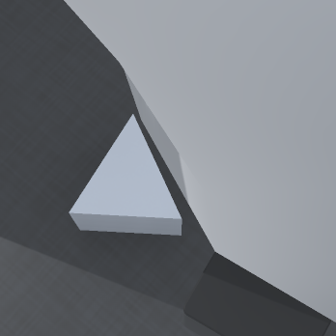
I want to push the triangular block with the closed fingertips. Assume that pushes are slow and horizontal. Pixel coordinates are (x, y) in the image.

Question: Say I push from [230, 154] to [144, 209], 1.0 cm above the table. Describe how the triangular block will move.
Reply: It slides, and turns clockwise by about 40° (seen from above).
